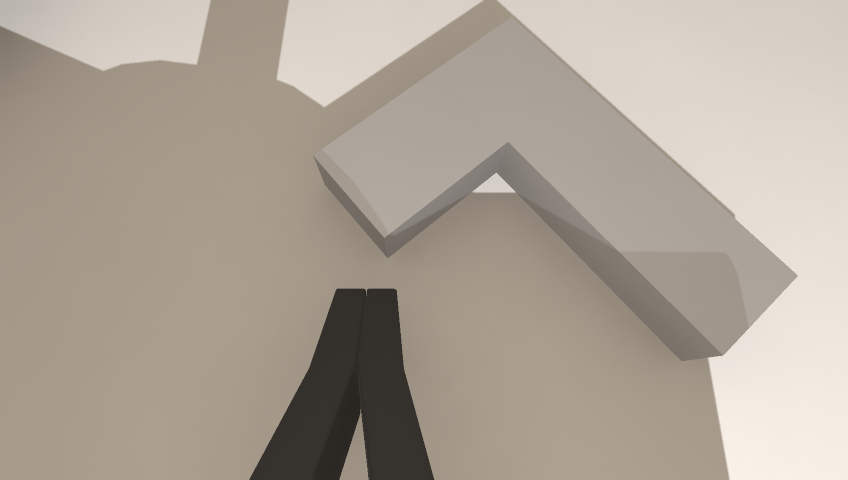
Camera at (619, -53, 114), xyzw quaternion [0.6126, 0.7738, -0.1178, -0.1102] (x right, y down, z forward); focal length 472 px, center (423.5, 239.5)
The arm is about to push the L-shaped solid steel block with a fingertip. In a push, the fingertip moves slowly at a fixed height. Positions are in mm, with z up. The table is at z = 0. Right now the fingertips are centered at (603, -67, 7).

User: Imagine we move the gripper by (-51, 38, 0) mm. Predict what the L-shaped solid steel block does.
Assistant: It slides along with almost no turn.

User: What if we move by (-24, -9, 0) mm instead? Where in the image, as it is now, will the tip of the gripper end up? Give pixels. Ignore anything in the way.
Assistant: (357, 211)
